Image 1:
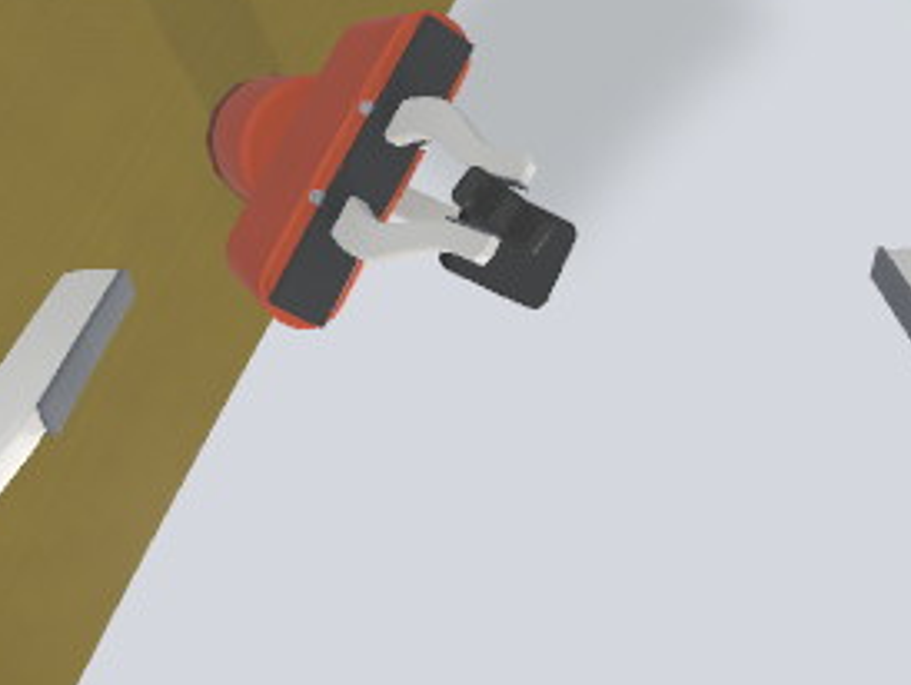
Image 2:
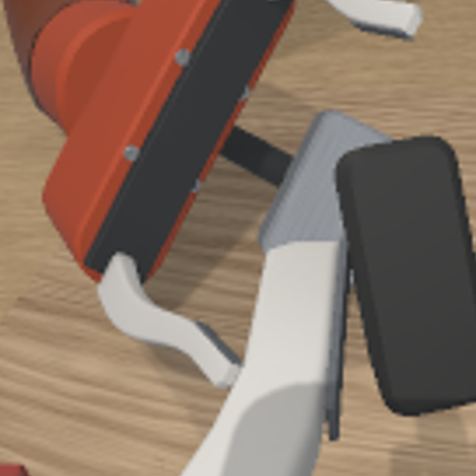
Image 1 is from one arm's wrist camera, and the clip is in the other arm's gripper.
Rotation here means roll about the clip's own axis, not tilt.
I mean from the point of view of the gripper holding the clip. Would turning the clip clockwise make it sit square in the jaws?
Yes
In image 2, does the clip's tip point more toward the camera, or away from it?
Away
